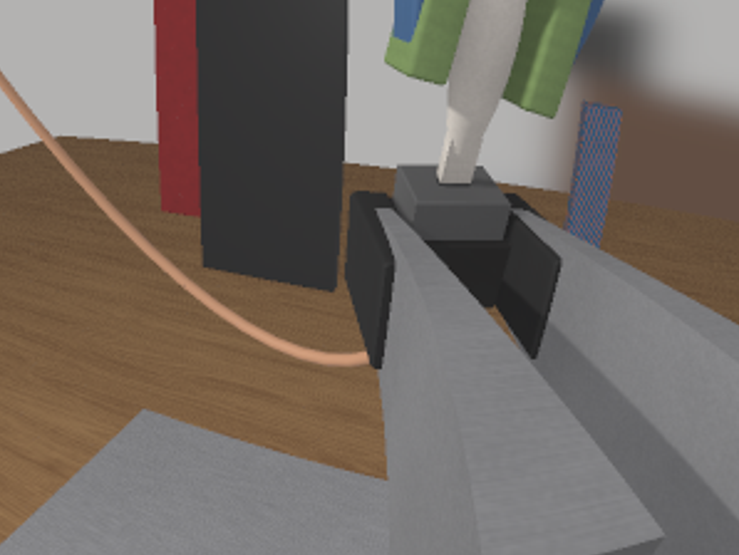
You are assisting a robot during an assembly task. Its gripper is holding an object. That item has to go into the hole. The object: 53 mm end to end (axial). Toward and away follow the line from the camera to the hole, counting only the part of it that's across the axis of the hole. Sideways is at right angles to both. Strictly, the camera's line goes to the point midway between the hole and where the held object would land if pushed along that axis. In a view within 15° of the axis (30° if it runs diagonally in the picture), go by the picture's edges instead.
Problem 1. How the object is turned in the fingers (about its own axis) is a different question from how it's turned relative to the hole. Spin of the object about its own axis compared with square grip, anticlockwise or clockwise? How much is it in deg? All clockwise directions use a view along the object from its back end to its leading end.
Hard to tell from this view: somewhere between 7 degrees clockwise and 30 degrees anticlockwise. I'd look again from closer, or from another side.

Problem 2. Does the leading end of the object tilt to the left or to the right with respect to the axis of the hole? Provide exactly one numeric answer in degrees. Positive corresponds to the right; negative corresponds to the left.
-4

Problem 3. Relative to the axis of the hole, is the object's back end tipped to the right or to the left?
right

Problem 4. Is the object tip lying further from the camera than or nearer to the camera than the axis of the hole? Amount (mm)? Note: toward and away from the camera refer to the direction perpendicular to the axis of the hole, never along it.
0 mm

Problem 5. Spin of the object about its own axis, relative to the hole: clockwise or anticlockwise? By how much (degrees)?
Hard to tell from this view: probably between 25 degrees clockwise and 12 degrees anticlockwise. I'd look again from closer, or from another side.

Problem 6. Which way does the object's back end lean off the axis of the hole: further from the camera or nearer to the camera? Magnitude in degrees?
13 degrees nearer

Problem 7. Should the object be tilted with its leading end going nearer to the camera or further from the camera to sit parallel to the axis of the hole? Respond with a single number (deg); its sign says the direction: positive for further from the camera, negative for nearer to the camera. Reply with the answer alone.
-13

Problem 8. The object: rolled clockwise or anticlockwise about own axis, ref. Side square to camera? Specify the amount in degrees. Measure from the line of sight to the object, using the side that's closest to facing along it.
Hard to tell from this view: somewhere between 5 degrees clockwise and 31 degrees anticlockwise. I'd look again from closer, or from another side.

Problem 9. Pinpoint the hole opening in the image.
(453, 182)

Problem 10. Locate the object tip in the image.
(453, 178)

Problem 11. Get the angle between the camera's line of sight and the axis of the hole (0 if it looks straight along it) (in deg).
65

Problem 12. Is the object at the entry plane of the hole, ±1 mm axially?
yes

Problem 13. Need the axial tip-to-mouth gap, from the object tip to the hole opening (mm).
1

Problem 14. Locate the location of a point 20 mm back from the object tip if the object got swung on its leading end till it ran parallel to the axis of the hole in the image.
(469, 77)

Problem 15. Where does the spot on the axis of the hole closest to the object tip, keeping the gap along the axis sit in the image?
(453, 179)

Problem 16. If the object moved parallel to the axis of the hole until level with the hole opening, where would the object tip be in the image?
(452, 182)

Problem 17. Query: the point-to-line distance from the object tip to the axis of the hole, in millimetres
0
